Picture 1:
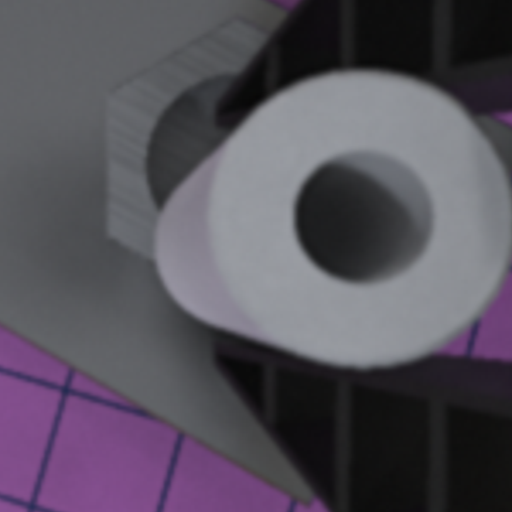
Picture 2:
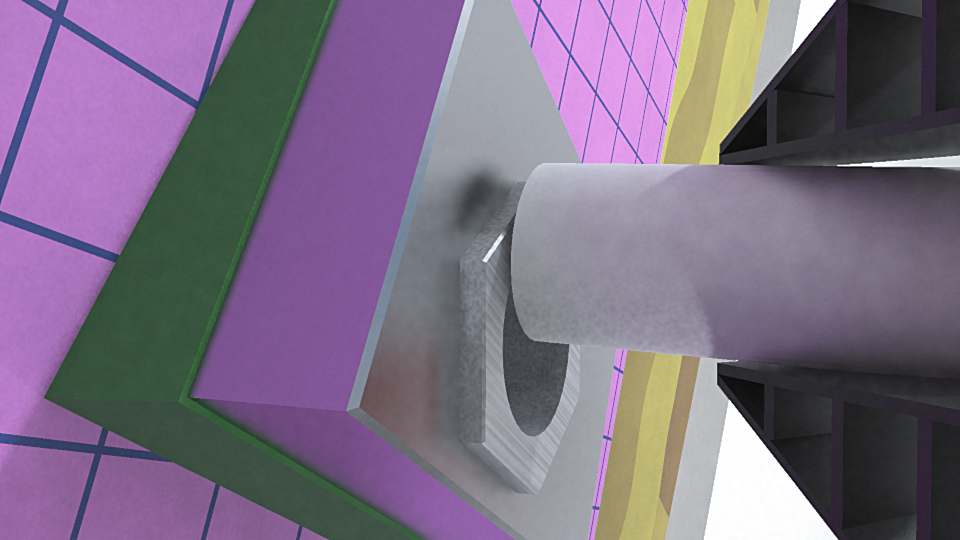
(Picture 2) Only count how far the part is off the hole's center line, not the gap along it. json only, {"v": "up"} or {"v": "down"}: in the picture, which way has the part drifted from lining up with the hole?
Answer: {"v": "up"}

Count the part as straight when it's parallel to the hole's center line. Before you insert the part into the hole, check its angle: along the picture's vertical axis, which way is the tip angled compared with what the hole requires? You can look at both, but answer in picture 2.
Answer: Up

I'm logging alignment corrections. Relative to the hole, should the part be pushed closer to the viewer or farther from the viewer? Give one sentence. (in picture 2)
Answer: It should be pushed farther from the viewer.
